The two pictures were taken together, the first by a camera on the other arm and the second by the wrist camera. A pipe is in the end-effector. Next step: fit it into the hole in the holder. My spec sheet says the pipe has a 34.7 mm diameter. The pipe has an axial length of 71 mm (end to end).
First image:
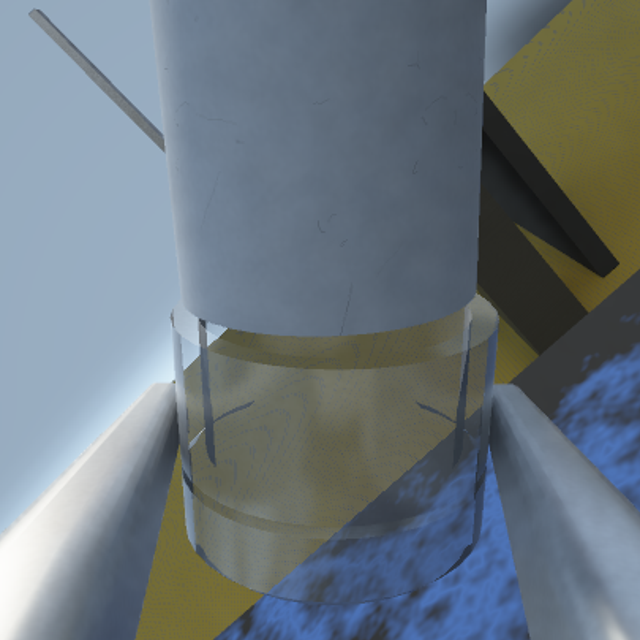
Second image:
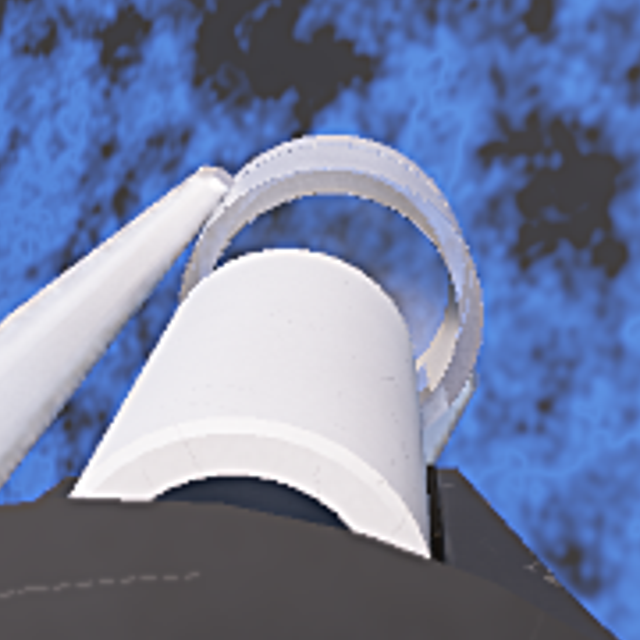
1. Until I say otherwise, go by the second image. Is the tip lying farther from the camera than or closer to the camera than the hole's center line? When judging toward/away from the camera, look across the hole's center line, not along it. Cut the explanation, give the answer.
farther
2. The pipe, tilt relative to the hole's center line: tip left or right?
right
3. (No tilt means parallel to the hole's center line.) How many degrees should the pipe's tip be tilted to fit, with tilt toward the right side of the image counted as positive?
-2°
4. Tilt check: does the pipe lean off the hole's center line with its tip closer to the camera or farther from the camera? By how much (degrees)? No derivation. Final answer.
farther, 1°
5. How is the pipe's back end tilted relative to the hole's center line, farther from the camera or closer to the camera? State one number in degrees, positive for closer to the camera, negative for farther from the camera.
1
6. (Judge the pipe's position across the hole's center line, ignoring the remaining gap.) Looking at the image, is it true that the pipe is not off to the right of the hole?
Yes
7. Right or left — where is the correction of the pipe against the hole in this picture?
Right
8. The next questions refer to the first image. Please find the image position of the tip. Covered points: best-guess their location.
[329, 287]
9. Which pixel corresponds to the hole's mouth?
[335, 309]
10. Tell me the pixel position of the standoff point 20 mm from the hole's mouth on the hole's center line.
[336, 151]
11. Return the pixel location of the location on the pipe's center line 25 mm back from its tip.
[321, 61]
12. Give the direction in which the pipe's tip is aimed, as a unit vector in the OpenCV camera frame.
[0.02, 0.92, 0.39]
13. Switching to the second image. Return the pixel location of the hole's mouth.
[331, 320]
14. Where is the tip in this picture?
[289, 374]
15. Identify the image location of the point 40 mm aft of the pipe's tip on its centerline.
[266, 480]
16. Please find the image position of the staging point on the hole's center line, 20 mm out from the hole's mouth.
[330, 363]
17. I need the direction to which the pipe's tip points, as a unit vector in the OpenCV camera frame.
[-0.01, -0.32, 0.95]
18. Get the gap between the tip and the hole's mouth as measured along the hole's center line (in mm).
5 mm
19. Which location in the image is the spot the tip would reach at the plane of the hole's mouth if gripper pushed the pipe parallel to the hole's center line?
[290, 362]
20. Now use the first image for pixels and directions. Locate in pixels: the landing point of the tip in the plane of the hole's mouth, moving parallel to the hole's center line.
[329, 330]
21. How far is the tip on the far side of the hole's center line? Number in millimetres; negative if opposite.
-8
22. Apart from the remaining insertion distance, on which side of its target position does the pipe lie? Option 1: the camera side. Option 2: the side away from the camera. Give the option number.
1
